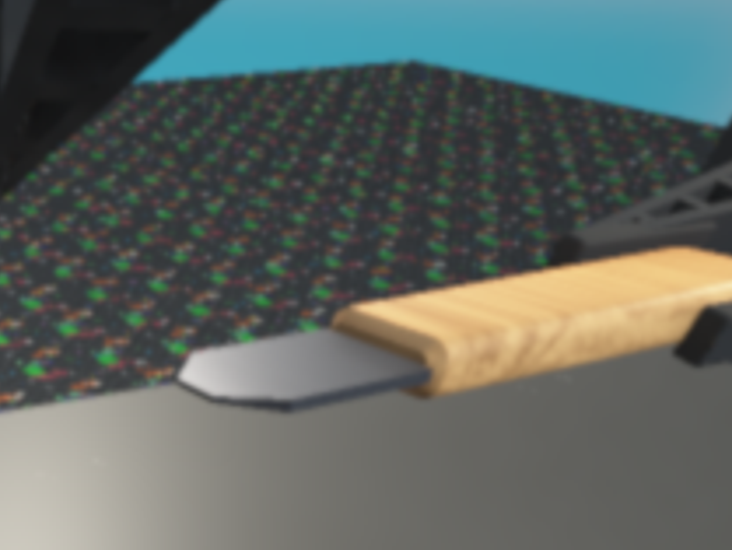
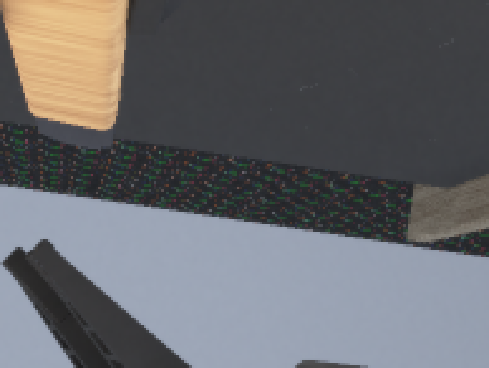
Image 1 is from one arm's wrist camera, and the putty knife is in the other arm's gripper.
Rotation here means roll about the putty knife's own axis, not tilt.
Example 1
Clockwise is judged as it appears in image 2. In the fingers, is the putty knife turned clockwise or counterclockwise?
clockwise
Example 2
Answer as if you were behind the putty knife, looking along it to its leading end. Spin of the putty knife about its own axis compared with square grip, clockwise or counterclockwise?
clockwise
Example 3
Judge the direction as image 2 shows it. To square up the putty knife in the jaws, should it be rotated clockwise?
no
